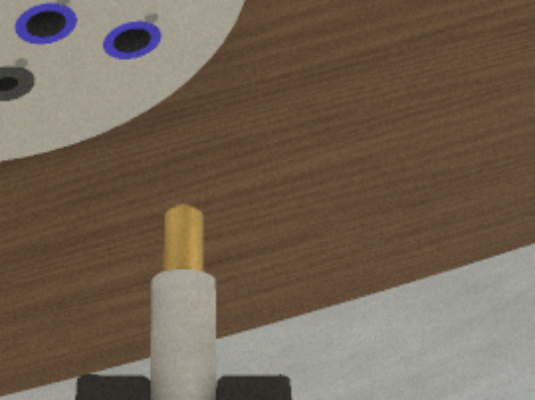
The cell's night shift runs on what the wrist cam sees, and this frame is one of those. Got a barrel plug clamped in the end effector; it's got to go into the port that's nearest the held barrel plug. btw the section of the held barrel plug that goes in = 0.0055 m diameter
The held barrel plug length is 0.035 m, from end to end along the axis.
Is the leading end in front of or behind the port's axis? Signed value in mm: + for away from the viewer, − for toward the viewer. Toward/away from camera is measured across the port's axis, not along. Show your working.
Leading end at (183, 210), port at (132, 40)
Gap along the axis ≈ 28.5 mm
Pushed straight in, it lands at (141, 54)
Its miss has a component of 15.8 px away from the viewer
Scale that way ≈ 3.82 px/mm
Offset = 15.8 / 3.82 = 4.1 mm
Answer: 4.1
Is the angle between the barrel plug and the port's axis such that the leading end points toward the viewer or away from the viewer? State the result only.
away
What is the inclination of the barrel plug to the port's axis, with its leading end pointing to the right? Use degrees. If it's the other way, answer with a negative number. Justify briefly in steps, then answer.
Leading end at (183, 210)
20 mm back along its center line: (183, 343)
If it were straight, that would be at (218, 340)
The difference has a component of 34.8 px to the left
At about 7.51 px/mm, that's 34.8 / 7.51 = 4.6 mm
Its back end leans asin(4.6 / 20) = 13° that way, so its leading end points to the right
Answer: 13
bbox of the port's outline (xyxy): [113, 28, 151, 52]
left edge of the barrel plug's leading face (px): (170, 211)
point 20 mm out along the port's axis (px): (160, 148)
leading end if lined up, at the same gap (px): (174, 199)
